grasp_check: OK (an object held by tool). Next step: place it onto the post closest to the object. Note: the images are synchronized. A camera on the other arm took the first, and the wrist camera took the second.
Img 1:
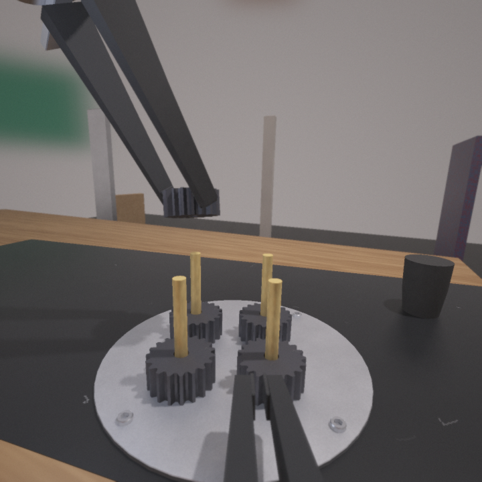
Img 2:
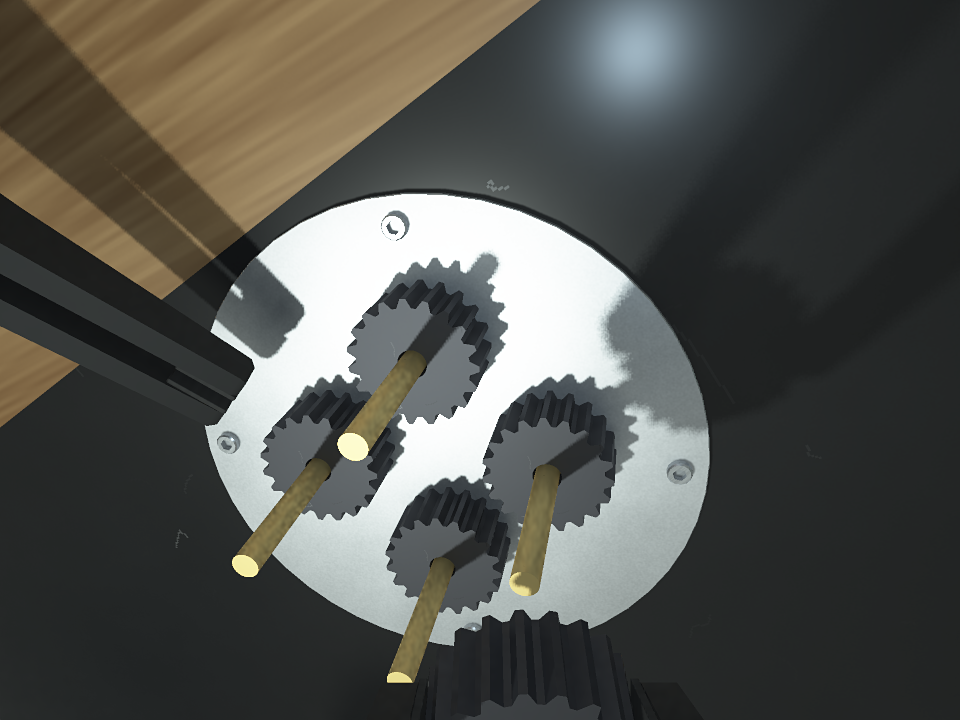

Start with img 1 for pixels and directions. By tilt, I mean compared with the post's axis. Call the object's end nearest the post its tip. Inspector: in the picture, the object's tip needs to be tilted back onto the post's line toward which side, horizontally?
Left

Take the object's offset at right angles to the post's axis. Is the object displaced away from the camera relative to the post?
Yes

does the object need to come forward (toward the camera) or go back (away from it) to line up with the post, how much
forward, 3.5 mm

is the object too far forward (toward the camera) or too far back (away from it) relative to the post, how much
too far back, 3.5 mm

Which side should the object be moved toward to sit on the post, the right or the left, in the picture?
right

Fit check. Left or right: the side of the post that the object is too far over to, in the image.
Left

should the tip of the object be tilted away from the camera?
yes

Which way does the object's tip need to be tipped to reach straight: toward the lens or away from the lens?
Away from the lens, by 12°.

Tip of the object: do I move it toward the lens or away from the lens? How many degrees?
Away from the lens, 12°
